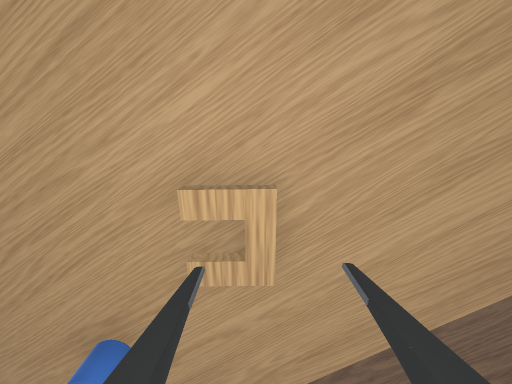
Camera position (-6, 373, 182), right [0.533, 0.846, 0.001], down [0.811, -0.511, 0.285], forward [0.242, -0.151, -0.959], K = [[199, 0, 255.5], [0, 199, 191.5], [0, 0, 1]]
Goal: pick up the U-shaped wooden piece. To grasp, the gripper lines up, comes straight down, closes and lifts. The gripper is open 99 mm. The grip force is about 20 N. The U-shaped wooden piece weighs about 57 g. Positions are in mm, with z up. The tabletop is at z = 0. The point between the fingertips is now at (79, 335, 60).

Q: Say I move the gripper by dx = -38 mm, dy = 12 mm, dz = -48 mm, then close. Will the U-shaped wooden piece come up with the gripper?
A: No
